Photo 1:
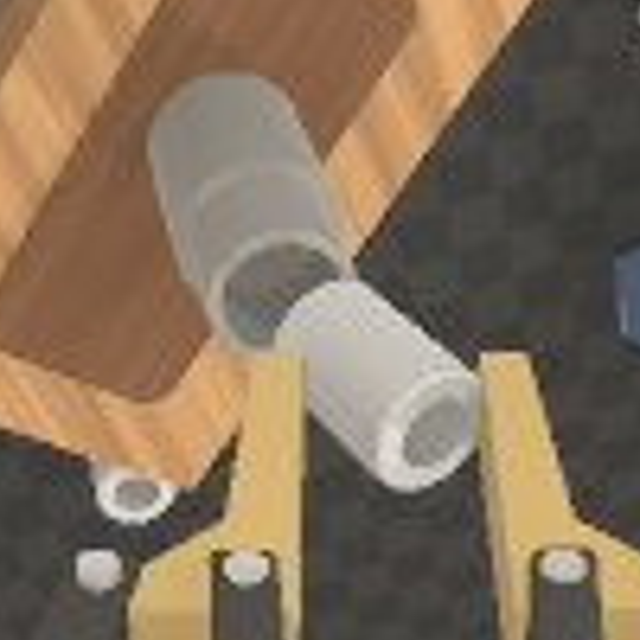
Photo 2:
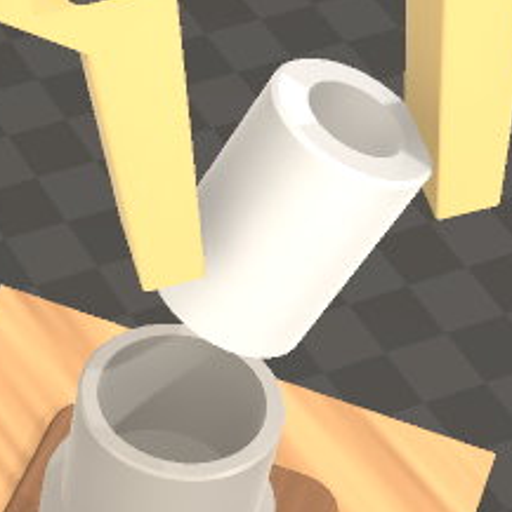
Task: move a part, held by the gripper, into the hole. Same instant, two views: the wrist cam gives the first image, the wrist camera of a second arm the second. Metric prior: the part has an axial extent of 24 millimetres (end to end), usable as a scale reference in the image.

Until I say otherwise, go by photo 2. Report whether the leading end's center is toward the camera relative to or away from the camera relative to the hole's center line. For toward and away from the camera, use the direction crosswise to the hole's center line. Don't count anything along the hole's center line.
Away
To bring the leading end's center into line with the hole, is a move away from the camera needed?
No
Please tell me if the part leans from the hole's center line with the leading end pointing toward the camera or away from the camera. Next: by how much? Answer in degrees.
Toward, 8.0 degrees
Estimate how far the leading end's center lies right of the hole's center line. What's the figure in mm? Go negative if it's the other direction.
2
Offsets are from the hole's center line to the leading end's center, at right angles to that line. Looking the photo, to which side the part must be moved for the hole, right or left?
Left
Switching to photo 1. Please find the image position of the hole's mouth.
(283, 298)
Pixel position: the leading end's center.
(326, 337)
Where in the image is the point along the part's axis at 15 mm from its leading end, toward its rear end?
(393, 396)
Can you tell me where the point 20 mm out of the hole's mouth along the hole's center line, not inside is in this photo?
(314, 383)
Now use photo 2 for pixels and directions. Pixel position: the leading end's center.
(227, 293)
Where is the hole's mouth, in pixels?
(181, 397)
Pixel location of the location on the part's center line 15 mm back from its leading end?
(306, 186)
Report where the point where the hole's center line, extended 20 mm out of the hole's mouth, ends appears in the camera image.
(212, 262)
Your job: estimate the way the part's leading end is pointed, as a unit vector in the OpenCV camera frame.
[-0.36, 0.60, 0.71]
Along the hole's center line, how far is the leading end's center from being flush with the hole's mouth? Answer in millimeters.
13 mm
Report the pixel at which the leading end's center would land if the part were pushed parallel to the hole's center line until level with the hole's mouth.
(206, 380)
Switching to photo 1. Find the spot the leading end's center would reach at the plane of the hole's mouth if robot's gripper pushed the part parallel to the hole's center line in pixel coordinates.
(305, 284)
